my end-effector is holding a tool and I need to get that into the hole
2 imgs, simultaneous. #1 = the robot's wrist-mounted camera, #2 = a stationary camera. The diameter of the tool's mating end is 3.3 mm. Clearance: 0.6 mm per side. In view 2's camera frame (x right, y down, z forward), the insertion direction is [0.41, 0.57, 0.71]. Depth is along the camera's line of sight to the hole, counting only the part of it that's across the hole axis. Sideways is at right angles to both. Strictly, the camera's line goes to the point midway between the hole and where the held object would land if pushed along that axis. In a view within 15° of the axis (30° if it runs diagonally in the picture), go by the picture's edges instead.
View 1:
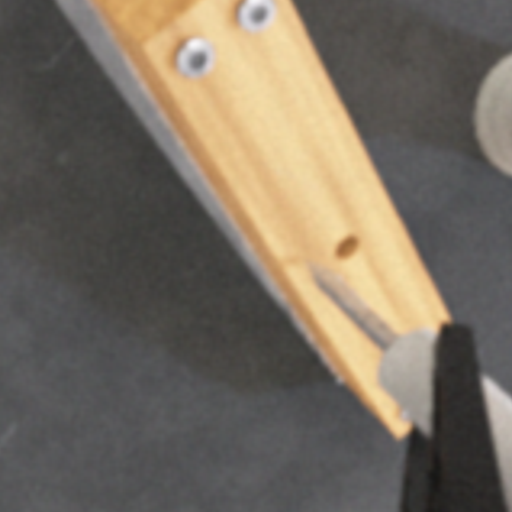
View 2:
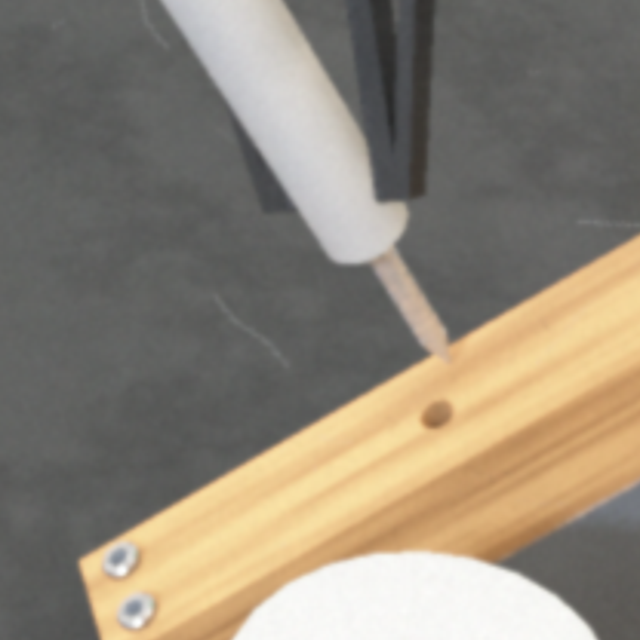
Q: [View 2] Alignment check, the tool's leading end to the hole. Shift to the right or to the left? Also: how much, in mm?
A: left, 4.6 mm
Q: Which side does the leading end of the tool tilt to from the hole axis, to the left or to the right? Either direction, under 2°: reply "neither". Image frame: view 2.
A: neither
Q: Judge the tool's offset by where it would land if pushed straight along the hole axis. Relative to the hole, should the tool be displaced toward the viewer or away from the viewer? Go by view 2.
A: Toward the viewer
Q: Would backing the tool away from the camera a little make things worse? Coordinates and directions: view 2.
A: Yes
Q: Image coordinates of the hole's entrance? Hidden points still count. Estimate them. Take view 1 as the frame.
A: [346, 248]
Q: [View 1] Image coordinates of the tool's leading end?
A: [306, 260]
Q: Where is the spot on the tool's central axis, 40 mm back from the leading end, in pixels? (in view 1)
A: [485, 433]
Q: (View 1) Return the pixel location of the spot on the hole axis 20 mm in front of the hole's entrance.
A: [429, 325]
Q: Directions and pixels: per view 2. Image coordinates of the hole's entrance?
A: [437, 414]
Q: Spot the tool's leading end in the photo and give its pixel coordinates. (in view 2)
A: [449, 362]
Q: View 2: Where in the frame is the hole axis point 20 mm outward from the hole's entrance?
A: [367, 307]
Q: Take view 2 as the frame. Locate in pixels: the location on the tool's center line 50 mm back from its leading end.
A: [263, 65]
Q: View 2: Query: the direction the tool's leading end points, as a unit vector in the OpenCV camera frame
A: [0.41, 0.56, 0.72]
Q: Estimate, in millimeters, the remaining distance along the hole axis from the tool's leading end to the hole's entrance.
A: 0.6 mm
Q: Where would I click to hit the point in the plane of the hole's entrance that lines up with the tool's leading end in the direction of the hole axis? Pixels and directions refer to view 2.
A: [451, 366]
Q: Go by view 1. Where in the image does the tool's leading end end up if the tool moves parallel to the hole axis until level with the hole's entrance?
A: [304, 258]
